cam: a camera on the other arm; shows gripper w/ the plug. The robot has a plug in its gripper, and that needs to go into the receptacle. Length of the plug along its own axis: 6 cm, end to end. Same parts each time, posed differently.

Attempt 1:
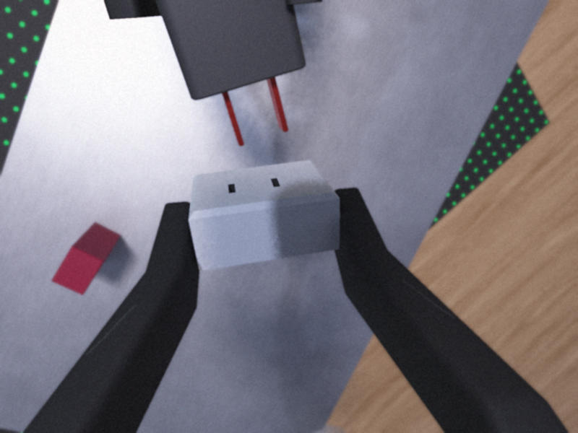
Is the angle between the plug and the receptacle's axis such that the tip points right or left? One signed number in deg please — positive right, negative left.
10
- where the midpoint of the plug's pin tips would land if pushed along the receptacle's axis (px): (267, 180)
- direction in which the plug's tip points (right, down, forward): [0.24, 0.84, 0.48]

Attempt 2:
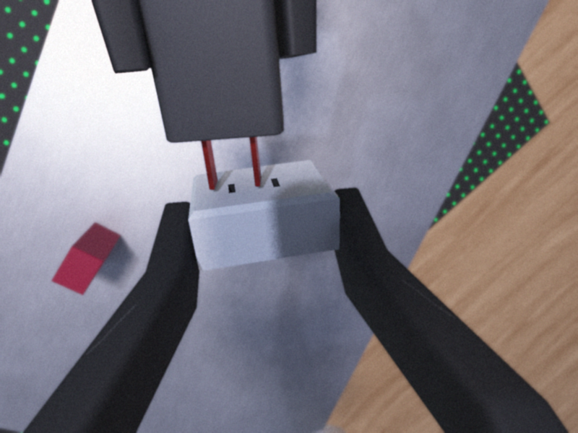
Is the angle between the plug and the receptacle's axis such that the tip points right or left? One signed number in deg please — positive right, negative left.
0
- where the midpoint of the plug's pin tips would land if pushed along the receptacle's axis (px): (236, 189)
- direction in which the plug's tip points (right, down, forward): [0.08, 0.88, 0.46]
